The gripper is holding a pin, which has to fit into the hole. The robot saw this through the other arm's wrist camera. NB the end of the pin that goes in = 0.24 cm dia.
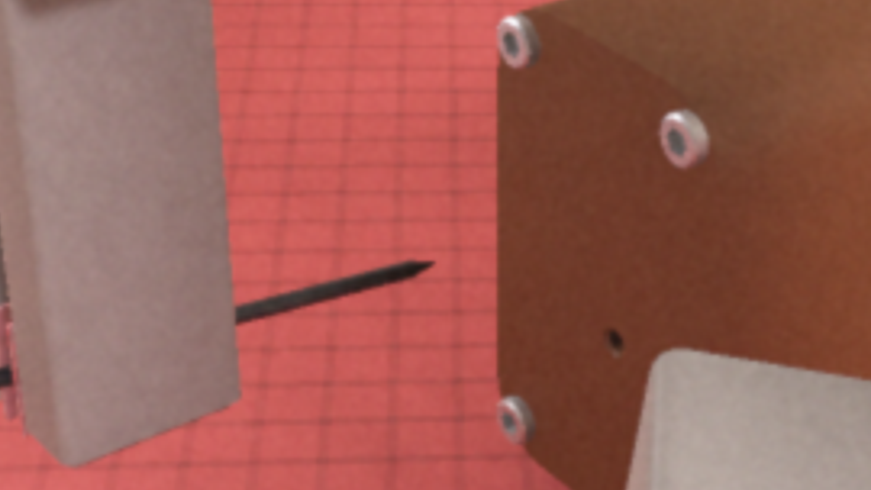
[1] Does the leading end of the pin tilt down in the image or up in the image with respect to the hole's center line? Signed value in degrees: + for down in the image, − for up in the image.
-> 5
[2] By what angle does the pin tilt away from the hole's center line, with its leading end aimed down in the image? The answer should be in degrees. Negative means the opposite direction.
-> 5
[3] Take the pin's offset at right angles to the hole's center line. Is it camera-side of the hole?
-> No.
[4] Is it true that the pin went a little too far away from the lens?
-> Yes
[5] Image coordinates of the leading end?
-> x=435, y=262
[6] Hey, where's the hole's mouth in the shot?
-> x=613, y=342
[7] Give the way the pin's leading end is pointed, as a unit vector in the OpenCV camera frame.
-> [0.78, -0.21, 0.58]
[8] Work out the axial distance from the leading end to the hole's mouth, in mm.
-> 14.0 mm
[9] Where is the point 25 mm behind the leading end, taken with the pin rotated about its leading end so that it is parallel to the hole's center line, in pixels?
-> x=262, y=327
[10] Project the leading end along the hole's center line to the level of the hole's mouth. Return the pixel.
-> x=524, y=229
